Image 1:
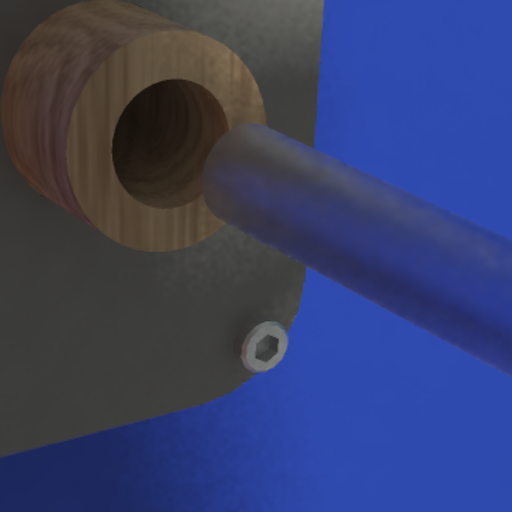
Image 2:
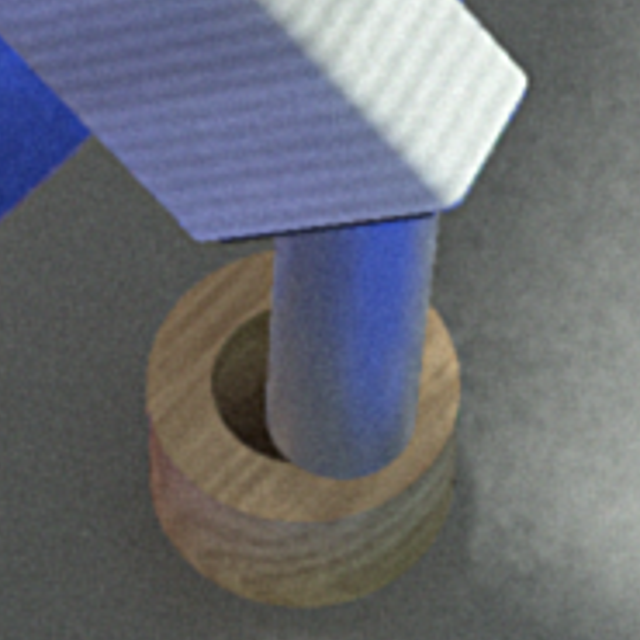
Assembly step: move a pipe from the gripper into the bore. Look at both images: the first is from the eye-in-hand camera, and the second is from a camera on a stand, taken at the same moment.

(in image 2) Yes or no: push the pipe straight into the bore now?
No. Tilt the pipe's tail end 2.1 degrees farther from the camera, pivoting on its leading end. Move the pipe 2.0 mm left and 3.6 mm farther from the camera. Then slide it straight in.
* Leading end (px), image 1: (245, 174)
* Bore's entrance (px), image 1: (172, 145)
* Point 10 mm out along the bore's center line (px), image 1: (253, 188)
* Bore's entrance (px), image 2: (303, 383)
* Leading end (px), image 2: (341, 411)
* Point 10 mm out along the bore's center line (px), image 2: (304, 282)
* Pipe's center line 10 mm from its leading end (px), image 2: (348, 317)
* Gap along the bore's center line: 3.5 mm
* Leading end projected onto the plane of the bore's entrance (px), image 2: (340, 445)
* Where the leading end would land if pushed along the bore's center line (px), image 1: (218, 160)
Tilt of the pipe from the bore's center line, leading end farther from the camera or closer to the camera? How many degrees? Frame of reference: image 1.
2.5 degrees closer
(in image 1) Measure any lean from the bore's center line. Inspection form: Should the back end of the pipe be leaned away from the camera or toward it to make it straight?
The back end should be leaned 2.5° toward the camera.
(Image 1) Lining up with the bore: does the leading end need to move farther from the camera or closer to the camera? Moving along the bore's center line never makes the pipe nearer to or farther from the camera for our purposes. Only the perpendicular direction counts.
Closer
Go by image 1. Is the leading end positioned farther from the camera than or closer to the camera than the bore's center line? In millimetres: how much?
4.1 mm farther
